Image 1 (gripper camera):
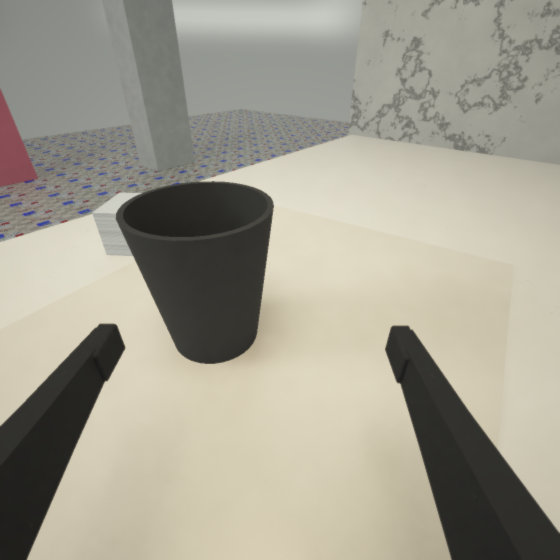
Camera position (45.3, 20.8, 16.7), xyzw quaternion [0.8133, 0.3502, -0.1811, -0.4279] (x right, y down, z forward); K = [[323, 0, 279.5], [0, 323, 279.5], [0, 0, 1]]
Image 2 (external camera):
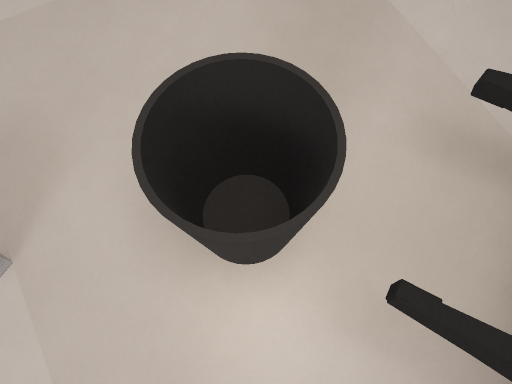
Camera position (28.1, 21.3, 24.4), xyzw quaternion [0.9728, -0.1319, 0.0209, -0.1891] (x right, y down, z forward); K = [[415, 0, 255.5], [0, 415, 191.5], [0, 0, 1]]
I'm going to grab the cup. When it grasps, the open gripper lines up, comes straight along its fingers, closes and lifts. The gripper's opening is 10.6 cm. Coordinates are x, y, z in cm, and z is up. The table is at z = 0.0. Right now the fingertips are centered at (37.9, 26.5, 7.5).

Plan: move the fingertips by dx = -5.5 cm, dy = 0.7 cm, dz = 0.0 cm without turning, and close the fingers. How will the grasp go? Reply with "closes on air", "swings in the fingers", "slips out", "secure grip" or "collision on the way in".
slips out
